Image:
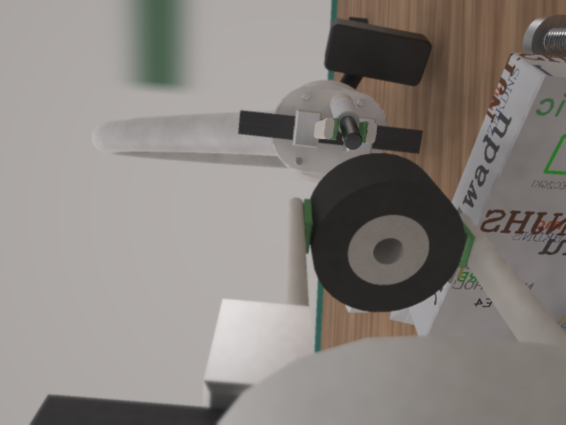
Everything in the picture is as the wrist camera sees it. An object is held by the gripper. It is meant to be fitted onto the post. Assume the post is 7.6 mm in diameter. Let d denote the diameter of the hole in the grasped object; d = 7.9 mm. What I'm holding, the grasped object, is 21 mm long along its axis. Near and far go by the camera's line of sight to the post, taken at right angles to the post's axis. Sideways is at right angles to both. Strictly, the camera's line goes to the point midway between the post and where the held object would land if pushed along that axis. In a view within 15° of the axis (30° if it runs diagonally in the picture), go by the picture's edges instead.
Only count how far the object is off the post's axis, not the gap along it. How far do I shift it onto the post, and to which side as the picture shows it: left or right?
1 mm to the right
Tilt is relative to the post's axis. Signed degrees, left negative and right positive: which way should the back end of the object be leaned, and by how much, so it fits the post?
-4°
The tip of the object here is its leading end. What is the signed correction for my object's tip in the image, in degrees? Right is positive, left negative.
4°
